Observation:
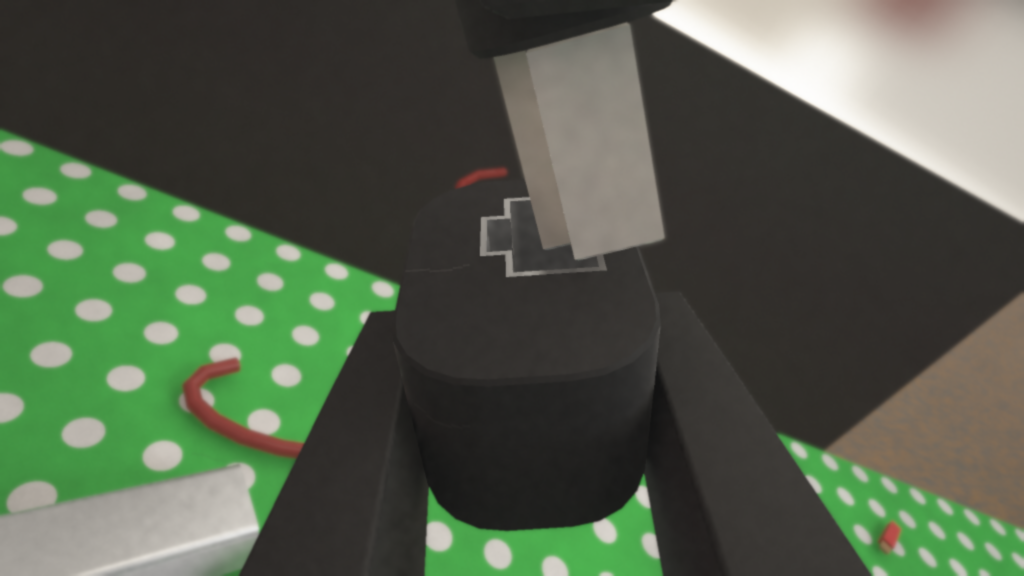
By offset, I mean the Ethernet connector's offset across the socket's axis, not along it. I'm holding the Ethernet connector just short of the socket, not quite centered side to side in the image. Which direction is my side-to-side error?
Rightward.
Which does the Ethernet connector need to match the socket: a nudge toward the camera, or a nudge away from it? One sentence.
It needs a nudge away from the camera.
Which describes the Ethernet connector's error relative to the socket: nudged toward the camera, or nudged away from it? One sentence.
It's nudged toward the camera.
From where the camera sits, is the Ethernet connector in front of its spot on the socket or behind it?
in front
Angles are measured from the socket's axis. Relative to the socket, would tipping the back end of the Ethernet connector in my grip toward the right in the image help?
Yes
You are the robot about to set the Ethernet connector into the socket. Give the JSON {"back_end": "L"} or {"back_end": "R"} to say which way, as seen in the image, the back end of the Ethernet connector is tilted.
{"back_end": "L"}
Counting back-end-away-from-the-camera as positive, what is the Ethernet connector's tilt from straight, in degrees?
10 degrees
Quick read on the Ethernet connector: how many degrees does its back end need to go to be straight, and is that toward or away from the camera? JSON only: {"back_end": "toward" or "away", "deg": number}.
{"back_end": "toward", "deg": 10}
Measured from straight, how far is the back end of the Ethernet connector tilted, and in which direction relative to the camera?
10°, away from the camera
